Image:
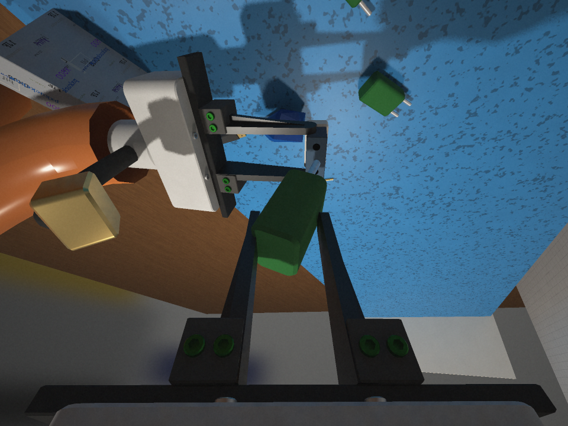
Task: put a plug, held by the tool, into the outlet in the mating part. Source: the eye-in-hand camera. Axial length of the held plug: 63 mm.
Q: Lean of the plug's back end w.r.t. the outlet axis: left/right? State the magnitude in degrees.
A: left, 17 degrees
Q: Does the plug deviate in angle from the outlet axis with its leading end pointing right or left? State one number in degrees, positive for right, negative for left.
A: 17
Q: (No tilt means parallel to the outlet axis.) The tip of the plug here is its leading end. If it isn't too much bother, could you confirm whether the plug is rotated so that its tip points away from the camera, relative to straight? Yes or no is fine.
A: No
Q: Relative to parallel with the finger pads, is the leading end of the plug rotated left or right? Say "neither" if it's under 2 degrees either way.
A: right
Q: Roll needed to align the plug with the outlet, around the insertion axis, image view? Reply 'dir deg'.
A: ccw 4
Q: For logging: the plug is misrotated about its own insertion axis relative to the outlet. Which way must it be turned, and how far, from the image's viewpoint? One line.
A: counterclockwise 4 degrees
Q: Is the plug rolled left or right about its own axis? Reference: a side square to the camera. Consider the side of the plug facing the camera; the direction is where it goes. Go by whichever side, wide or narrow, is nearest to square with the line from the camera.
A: left
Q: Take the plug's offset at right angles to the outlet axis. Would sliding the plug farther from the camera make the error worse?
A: No
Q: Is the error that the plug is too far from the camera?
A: No
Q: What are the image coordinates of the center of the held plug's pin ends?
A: (315, 175)
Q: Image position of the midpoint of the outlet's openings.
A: (315, 159)
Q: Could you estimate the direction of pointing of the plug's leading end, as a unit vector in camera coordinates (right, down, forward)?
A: [0.38, -0.67, 0.64]
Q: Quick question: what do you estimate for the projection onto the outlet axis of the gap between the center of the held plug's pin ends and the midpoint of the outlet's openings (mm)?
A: 24 mm
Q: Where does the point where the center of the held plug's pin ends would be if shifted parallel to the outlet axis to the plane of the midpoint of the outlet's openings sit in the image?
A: (315, 157)
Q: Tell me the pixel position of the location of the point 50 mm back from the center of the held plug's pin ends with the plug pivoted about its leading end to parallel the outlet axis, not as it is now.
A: (315, 231)
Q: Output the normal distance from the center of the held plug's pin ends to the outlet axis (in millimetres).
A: 2 mm
